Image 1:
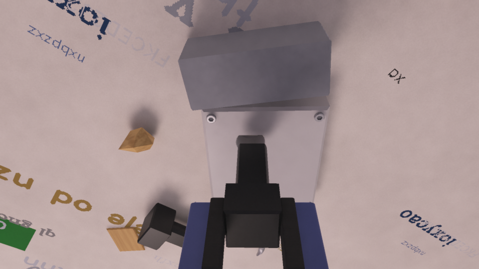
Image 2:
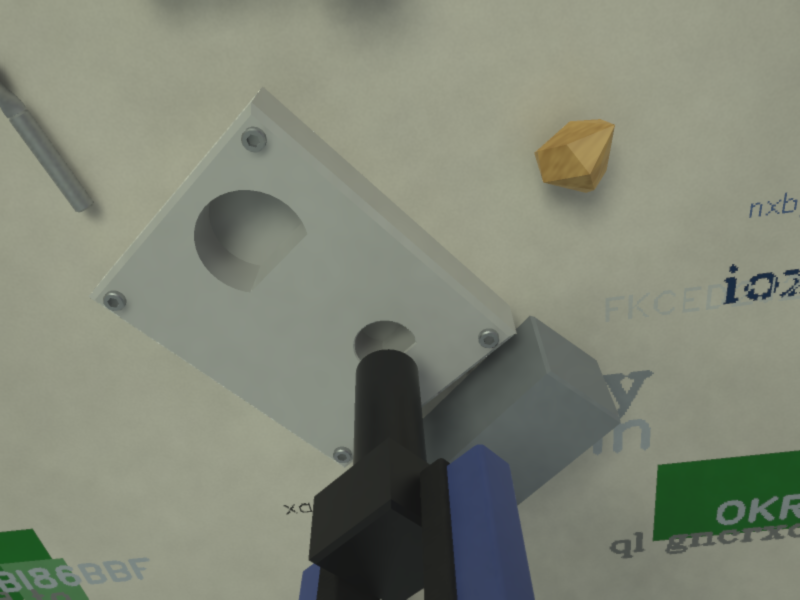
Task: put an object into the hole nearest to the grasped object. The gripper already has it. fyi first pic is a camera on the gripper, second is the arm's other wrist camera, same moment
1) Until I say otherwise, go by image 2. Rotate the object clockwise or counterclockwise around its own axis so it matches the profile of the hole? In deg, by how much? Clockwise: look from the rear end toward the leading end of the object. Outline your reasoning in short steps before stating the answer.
Across its leading end, its midline runs from (368, 361) to (404, 387)
Matched to the hole, that would run from (368, 361) to (404, 387)
So it's rolled about 0°
=> 0°
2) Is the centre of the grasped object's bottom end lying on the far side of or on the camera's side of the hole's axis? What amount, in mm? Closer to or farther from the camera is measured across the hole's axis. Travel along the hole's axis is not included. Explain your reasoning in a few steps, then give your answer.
Image 2: leading end at (387, 374), hole at (385, 347)
Image 1: leading end at (252, 150), hole at (250, 142)
Let g be the gap along the axis, d the offset away from image 2's camera, and s the offset to the right in image 2
s ≈ 0.8 mm
In image 2 it looks 7.0 mm out along the axis: 0.58 g + 0.81 d = 7.0
In image 1 it looks 4.5 mm out along the axis: 0.62 g - 0.52 d - 0.59 s = 4.5
Solving: g = 9.5 mm, d = 1.8 mm
=> Far side, 1.8 mm
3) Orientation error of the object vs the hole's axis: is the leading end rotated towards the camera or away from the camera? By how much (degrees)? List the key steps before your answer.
If it were straight, the object would be seen about 38° from end-on
It's seen about 39° from end-on
Its rear end leans 39 - 38 = 1° away from the camera, so its leading end points towards the camera
=> Towards, 1°
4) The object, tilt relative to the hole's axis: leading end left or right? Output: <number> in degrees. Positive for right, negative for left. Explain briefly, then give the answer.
Leading end at (387, 374)
50 mm back along its center line: (392, 535)
If it were straight, that would be at (381, 531)
The difference has a component of 11.4 px right
At about 5.07 px/mm, that's 11.4 / 5.07 = 2.2 mm
Its rear end leans asin(2.2 / 50) = 3° that way, so its leading end points left
=> -3
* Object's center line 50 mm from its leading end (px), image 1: (252, 220)
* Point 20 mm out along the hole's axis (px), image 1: (251, 165)
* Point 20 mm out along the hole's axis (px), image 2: (383, 394)
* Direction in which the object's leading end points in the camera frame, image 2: [-0.04, -0.54, 0.84]
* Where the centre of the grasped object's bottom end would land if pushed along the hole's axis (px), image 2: (388, 352)
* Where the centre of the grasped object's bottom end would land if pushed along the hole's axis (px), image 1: (252, 139)
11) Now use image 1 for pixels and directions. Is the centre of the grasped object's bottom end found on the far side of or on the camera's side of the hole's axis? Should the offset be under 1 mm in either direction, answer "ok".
Camera's side
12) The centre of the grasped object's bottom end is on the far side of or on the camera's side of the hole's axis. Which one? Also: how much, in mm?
Camera's side, 1.8 mm
